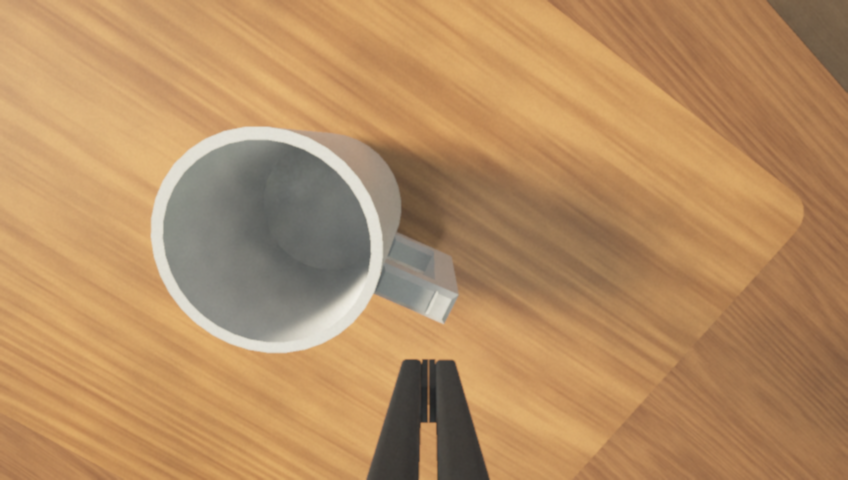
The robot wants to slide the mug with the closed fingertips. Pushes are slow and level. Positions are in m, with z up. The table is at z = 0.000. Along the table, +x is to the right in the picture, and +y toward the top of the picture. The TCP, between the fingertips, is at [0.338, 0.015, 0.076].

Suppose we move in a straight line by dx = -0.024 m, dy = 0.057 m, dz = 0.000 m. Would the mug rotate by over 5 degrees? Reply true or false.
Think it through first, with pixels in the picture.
The push goes from [428, 375] to [354, 215].
In the picture, it goes mostly up.
The center of mass is at [324, 225]. Projected to the push's height, it's at [295, 247].
The push's line passes right of the center of mass.
Pushing up, right of the center of mass, turns it counterclockwise.
Answer: true
